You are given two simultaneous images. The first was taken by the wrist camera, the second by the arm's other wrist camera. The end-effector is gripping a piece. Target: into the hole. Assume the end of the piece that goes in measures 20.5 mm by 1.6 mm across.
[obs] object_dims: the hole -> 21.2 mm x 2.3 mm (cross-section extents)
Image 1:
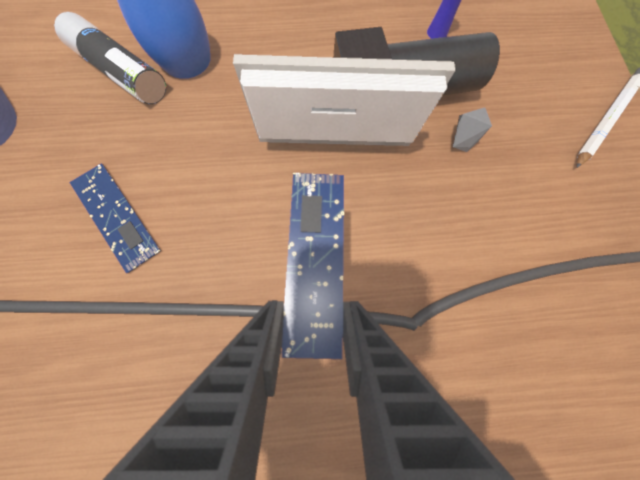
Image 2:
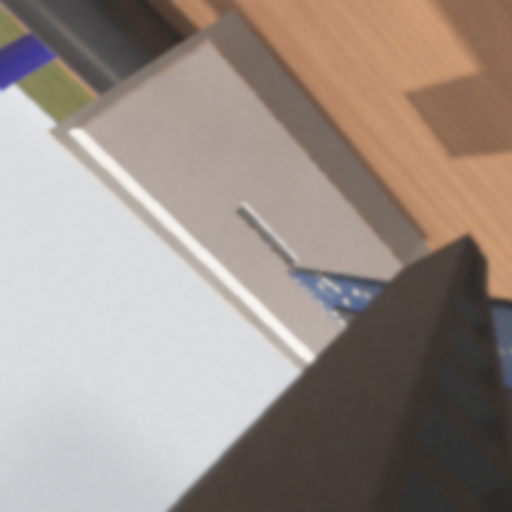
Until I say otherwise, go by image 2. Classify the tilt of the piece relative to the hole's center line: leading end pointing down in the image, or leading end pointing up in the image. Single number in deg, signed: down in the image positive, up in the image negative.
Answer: -1

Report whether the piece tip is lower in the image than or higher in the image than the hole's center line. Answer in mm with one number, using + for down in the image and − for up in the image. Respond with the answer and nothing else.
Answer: +14

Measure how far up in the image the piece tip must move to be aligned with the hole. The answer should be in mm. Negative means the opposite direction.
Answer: +14

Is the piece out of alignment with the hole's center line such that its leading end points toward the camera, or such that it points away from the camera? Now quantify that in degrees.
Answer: Toward, 1 deg

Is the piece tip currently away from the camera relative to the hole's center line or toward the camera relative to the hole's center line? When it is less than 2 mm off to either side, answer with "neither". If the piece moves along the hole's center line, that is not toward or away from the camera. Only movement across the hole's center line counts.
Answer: neither

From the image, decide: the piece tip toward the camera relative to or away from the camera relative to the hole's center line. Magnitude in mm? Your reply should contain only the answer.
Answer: Toward, 1 mm
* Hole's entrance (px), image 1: [333, 110]
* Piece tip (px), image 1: [318, 174]
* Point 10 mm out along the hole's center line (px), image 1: [333, 128]
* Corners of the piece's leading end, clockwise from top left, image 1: [293, 172], [344, 174], [343, 176], [293, 174]
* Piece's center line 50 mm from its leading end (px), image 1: [314, 302]
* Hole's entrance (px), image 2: [267, 236]
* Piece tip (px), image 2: [320, 302]
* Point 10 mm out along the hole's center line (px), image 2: [282, 236]
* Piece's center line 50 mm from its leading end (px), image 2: [468, 336]
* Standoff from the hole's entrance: 41 mm
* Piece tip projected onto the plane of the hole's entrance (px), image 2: [252, 287]
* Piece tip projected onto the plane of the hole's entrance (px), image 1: [319, 90]
